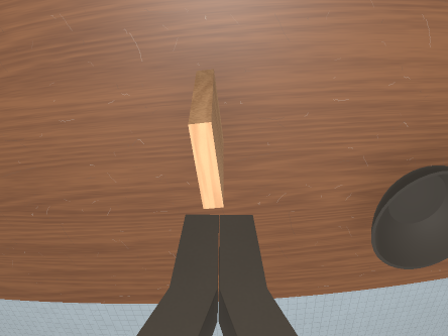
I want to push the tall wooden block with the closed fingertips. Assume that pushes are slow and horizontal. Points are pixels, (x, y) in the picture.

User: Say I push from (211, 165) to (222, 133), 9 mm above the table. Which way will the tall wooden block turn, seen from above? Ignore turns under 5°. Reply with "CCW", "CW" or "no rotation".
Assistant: CCW
